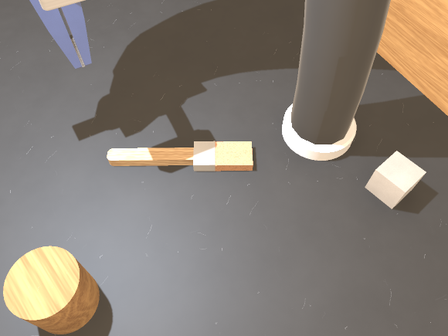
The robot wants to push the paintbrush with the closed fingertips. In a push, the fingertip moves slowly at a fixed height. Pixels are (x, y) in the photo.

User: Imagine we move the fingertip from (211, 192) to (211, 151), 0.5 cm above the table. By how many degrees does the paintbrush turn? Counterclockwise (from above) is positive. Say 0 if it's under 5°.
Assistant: 22

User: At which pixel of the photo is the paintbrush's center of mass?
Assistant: (190, 156)

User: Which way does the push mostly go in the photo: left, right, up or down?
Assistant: up
